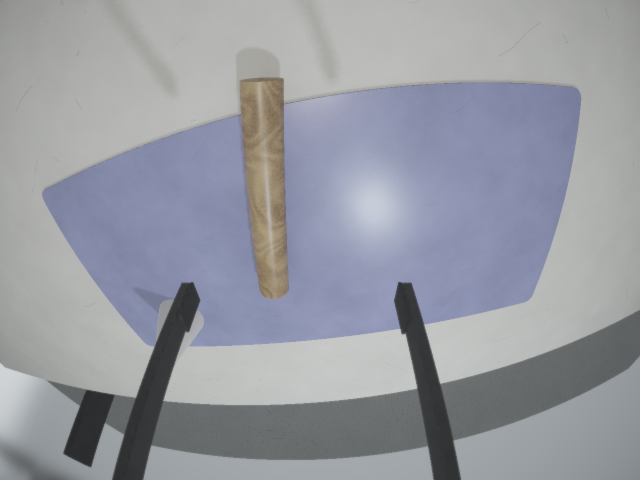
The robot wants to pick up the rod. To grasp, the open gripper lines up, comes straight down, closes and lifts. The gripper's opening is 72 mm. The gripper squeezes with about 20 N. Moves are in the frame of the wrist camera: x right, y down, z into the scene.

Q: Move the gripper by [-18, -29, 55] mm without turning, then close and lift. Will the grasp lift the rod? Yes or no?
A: No

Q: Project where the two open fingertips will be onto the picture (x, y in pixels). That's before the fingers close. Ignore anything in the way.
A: [205, 222] and [336, 220]
